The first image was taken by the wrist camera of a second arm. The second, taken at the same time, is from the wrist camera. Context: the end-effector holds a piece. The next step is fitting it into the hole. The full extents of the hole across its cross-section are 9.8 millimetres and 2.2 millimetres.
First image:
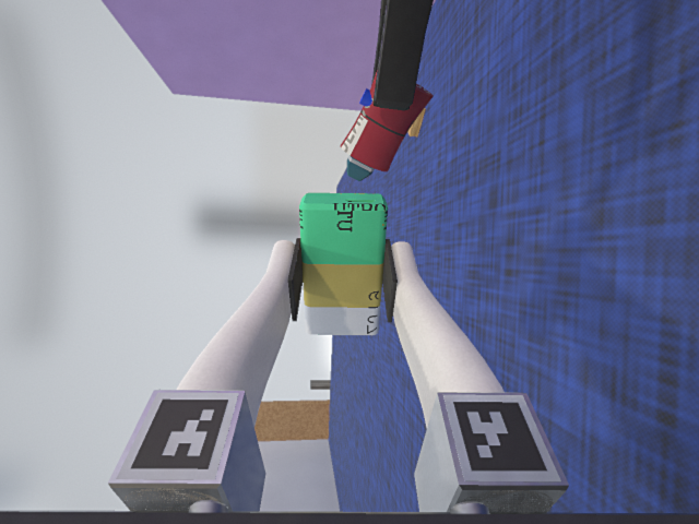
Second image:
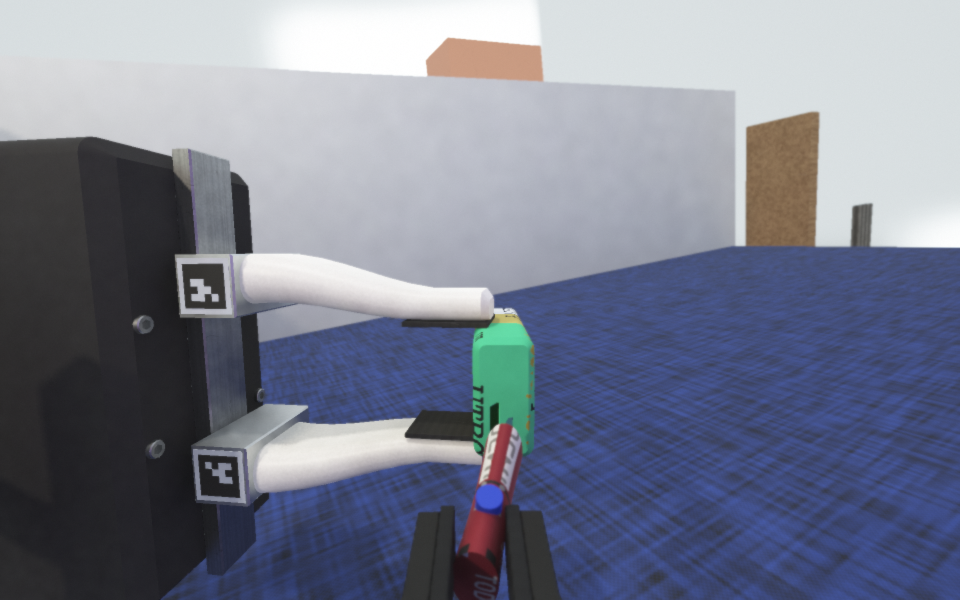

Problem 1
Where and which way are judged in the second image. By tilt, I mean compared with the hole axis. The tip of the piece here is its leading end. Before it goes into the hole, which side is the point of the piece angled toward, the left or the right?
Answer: It's angled toward the right.

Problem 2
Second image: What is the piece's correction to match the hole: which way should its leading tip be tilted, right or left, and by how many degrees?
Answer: Left, 15 degrees

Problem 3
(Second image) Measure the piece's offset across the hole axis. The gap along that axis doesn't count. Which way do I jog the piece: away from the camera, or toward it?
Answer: away

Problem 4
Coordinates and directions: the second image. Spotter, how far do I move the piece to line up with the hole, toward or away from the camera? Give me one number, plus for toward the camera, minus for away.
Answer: -2 mm

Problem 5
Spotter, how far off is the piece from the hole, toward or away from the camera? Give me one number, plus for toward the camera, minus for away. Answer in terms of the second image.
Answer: +2 mm

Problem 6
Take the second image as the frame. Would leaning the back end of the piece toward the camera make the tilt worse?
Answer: No

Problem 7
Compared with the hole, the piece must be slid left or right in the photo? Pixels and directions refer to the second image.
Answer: Left

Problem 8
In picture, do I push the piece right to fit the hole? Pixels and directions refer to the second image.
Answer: No

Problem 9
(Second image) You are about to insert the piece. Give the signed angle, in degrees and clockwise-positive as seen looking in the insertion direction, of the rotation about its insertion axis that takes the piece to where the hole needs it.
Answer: -6°

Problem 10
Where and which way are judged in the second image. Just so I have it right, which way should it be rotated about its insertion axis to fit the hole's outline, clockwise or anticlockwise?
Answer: Anticlockwise
